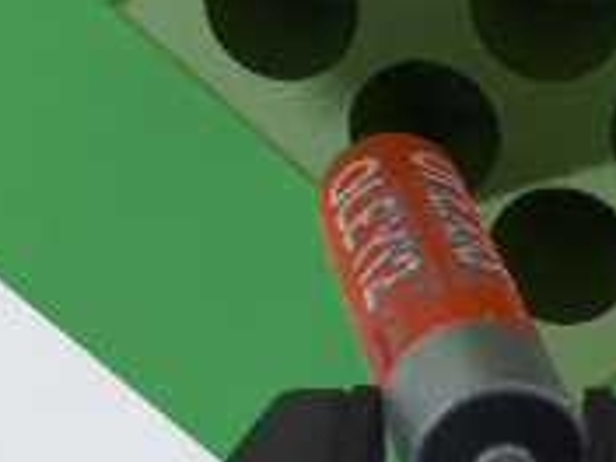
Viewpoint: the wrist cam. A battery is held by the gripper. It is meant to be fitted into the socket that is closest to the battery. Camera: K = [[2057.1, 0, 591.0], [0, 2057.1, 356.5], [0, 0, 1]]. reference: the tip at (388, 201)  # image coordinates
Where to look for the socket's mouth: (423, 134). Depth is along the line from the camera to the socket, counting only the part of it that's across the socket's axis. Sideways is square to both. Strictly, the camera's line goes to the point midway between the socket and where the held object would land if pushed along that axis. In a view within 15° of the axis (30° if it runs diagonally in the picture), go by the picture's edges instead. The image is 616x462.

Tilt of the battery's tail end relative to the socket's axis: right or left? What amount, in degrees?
20° right
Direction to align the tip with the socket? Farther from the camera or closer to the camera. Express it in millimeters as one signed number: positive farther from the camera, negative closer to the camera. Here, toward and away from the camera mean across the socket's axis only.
-4.1
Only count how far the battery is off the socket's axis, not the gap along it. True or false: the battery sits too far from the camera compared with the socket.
True
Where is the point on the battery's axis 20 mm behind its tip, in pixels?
(427, 293)
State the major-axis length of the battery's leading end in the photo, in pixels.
149
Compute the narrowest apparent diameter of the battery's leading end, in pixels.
134
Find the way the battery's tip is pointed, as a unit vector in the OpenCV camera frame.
[-0.25, -0.47, 0.85]
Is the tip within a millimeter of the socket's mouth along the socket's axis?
no
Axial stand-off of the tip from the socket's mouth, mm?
8.7 mm
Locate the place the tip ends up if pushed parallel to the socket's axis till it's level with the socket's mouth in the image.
(406, 167)
